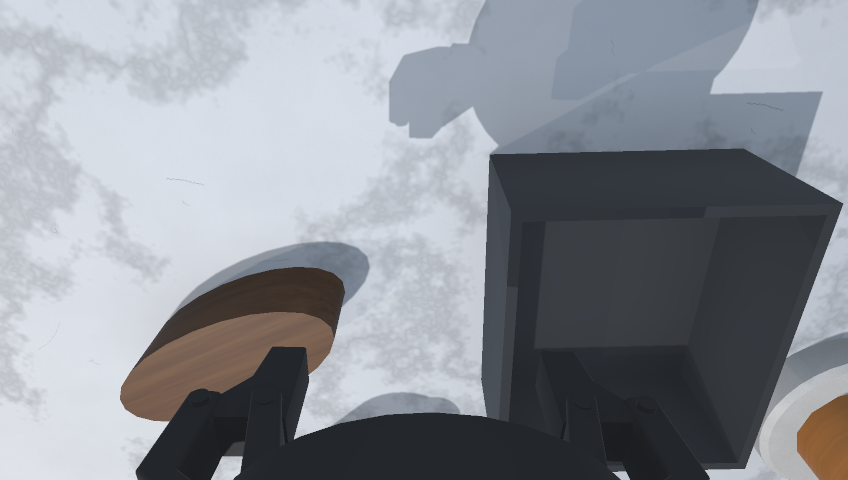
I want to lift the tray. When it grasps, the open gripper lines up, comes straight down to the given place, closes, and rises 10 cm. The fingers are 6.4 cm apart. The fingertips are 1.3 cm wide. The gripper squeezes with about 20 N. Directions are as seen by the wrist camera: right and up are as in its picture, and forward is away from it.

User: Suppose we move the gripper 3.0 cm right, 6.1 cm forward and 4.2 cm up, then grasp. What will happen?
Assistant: It's held firmly, and lifts cleanly.

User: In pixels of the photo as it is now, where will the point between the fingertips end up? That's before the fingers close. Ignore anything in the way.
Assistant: (499, 224)

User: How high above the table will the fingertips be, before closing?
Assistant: 3.0 cm

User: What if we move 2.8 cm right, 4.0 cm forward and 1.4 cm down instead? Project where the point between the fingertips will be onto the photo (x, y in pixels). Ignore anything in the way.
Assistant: (502, 379)

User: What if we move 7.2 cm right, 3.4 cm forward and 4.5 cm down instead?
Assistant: (633, 474)

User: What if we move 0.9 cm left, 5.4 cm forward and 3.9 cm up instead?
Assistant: (398, 231)
